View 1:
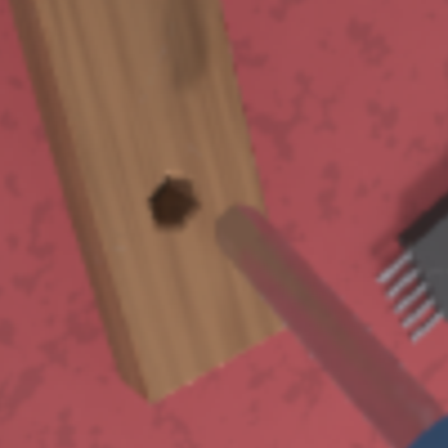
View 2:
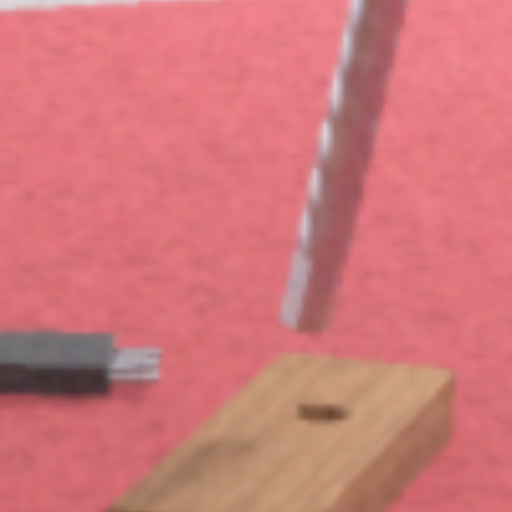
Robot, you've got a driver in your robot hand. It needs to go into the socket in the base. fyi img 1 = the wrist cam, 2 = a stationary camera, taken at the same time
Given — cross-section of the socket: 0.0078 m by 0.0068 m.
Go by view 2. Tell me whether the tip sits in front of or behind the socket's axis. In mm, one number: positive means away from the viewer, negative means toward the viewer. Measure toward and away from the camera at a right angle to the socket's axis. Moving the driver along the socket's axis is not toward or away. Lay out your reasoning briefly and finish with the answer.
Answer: View 2: tip at (304, 327), socket at (320, 412)
View 1: tip at (236, 225), socket at (174, 202)
Let g be the gap along the axis, d the offset away from view 2's camera, and s the offset to the right in view 2
s ≈ -2.4 mm
In view 2 it looks 11.1 mm out along the axis: 0.96 g + 0.28 d = 11.1
In view 1 it looks 8.4 mm out along the axis: 0.59 g + 0.75 d - 0.3 s = 8.4
Solving: g = 11.1 mm, d = 1.5 mm
Answer: 1.5

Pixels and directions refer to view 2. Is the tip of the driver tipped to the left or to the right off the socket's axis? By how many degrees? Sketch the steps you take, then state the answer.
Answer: Tip at (304, 327)
30 mm back along its center line: (355, 107)
If it were straight, that would be at (312, 100)
The difference has a component of 43.5 px to the right
At about 7.85 px/mm, that's 43.5 / 7.85 = 5.5 mm
Its back end leans asin(5.5 / 30) = 11° that way, so its tip points to the left
Answer: 11° left

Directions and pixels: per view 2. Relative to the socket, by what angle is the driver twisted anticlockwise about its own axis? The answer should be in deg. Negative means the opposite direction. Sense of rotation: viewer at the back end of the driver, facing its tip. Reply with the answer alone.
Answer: -6
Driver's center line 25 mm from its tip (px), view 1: (312, 311)
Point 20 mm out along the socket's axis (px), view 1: (253, 251)
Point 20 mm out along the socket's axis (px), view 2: (325, 264)
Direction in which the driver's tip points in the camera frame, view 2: [-0.18, 0.91, 0.38]
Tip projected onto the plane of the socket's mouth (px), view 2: (302, 409)
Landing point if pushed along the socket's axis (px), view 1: (193, 199)
